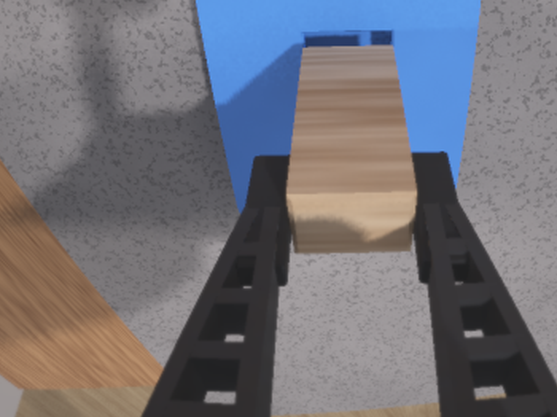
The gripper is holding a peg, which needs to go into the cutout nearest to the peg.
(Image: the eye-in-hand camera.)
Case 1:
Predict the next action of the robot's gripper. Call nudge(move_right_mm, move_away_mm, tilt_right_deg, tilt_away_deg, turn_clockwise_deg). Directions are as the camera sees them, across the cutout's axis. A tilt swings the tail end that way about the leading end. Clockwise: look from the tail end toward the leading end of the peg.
nudge(0.0, -0.1, 0, 0, 0)
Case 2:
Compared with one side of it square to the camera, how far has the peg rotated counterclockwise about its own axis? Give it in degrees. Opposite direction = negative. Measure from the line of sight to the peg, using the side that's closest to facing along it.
0
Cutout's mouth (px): [348, 59]
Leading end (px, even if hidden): [348, 70]
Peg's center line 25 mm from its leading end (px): [349, 118]
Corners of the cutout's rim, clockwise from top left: [303, 34], [391, 32], [390, 83], [307, 85]
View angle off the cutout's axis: 29°
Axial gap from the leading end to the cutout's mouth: 7.0 mm
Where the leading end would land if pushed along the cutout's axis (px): [348, 59]
